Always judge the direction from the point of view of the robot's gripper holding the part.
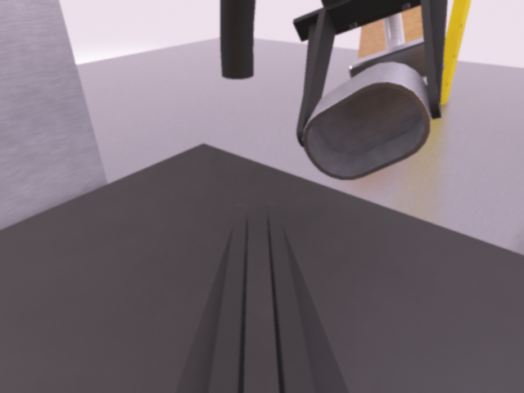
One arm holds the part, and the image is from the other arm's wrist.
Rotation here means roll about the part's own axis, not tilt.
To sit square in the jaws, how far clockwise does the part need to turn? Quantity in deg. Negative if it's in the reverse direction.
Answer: -16.0
